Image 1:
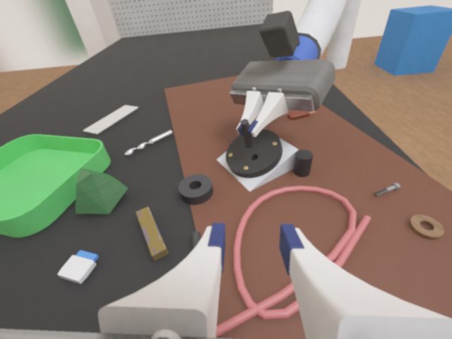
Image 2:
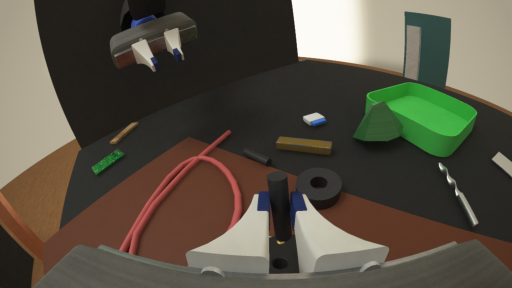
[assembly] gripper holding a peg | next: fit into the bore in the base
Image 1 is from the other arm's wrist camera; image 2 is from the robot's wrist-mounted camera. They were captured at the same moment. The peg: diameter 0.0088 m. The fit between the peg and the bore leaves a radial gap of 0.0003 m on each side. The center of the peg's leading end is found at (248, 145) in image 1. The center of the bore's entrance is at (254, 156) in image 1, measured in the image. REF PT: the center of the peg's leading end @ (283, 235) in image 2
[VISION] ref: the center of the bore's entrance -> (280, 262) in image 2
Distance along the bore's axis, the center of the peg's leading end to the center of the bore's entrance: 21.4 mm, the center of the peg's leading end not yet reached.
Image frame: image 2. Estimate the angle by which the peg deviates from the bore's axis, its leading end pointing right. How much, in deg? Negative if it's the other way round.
7
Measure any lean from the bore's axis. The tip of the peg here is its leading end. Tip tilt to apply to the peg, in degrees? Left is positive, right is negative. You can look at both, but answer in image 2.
+7°
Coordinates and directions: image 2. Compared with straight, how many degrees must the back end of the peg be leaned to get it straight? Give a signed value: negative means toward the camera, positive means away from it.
+8°
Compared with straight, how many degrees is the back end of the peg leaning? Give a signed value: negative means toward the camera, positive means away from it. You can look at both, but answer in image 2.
-8°
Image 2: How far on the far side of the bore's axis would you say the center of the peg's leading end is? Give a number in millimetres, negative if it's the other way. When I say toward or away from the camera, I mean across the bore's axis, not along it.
-0.5
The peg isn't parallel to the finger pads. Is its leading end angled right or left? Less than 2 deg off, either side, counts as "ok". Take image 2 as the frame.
right
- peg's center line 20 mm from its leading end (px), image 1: (246, 133)
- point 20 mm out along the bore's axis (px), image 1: (249, 146)
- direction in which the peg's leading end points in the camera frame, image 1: [0.21, 0.63, 0.75]
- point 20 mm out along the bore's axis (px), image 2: (282, 237)
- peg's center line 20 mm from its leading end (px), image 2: (280, 206)
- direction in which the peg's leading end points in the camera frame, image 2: [0.14, 0.93, 0.34]
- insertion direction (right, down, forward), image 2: [0.00, 0.97, 0.23]
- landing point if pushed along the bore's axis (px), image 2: (281, 263)
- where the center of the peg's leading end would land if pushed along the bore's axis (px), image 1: (254, 156)
